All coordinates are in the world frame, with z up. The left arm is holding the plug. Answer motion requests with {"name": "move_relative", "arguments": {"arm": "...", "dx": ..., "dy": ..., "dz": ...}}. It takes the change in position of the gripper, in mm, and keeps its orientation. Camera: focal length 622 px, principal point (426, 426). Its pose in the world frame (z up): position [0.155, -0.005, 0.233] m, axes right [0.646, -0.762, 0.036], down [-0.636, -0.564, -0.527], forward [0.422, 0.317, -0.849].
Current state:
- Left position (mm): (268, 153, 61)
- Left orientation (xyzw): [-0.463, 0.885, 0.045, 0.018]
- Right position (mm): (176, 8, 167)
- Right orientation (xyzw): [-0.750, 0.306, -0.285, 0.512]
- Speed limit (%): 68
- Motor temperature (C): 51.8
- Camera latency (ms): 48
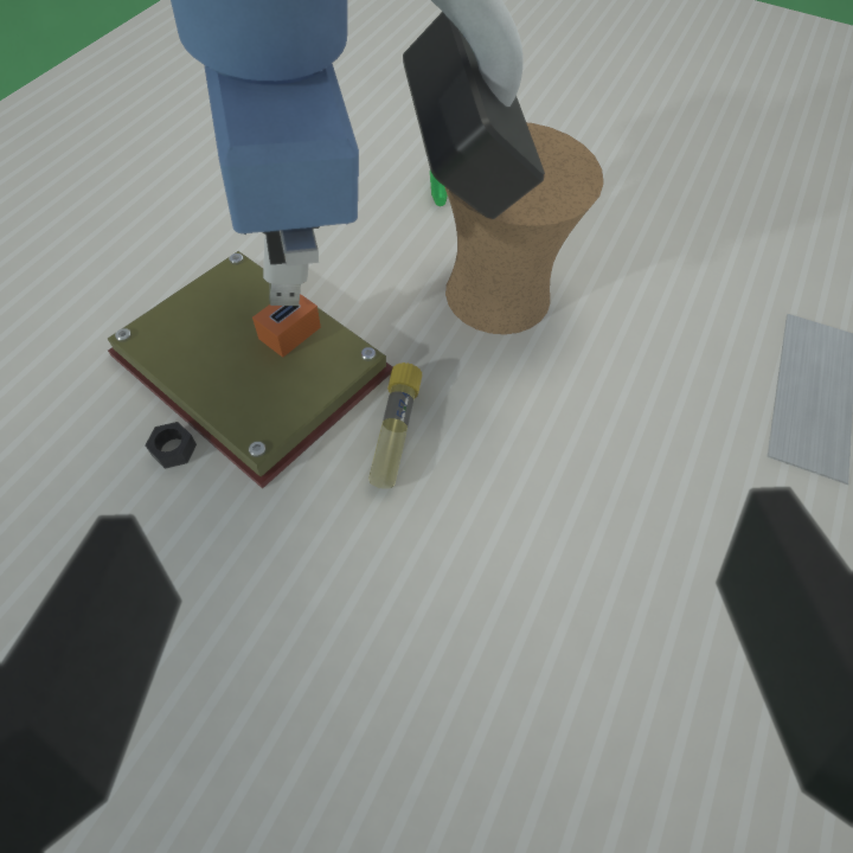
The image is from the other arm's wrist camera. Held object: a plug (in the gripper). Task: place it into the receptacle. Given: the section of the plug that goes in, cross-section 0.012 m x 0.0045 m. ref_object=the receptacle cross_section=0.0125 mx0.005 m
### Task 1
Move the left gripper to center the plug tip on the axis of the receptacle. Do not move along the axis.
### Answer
{"name": "move_relative", "arguments": {"arm": "left", "dx": 0, "dy": 1, "dz": 0}}
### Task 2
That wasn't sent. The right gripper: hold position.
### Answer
{"name": "move_relative", "arguments": {"arm": "right", "dx": 0, "dy": 0, "dz": 0}}
